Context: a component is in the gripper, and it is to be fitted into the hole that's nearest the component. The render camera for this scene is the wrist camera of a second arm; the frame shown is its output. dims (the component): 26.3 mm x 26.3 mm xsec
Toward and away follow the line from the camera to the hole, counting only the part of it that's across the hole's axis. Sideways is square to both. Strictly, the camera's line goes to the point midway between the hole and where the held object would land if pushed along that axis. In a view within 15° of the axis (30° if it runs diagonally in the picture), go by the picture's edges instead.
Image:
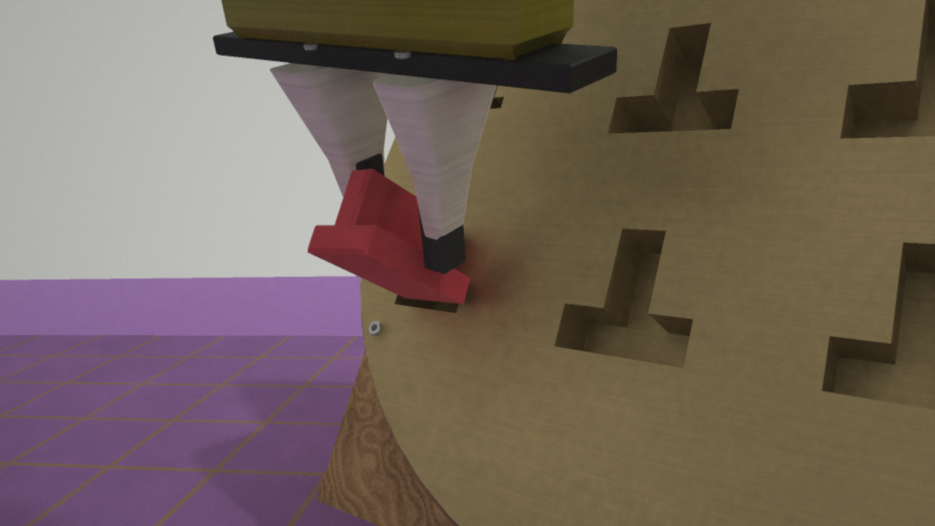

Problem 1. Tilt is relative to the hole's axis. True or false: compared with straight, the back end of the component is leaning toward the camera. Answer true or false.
false
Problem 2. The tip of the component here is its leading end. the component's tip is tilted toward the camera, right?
yes
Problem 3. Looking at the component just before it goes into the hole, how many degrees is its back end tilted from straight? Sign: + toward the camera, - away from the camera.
-4°
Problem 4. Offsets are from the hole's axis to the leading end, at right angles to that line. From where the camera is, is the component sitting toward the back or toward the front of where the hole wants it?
front
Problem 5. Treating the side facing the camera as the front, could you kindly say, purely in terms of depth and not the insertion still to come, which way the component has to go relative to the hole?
Toward the back
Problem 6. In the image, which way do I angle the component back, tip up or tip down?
Tip down
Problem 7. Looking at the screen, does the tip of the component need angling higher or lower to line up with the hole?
Lower
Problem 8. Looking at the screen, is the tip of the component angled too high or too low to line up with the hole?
Too high
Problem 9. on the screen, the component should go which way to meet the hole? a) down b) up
a
